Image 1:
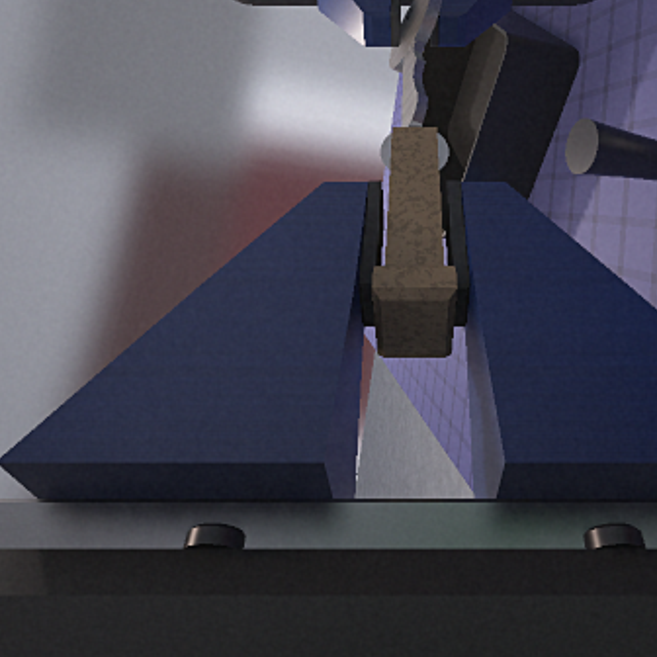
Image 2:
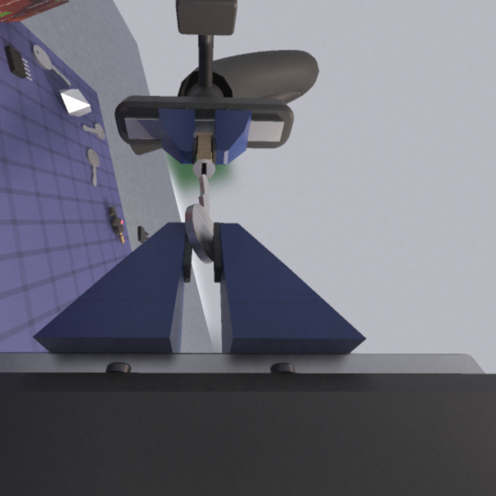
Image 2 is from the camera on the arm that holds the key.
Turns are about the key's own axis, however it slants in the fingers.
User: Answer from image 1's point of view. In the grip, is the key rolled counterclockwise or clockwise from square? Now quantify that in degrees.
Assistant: Clockwise, 27.7°
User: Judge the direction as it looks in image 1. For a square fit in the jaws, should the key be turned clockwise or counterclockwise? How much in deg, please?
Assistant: Counterclockwise, 27.7°
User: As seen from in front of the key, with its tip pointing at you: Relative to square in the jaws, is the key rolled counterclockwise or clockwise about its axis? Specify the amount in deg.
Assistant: Clockwise, 27.7°
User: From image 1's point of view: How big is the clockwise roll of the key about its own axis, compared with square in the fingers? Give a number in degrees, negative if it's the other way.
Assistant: +27.7
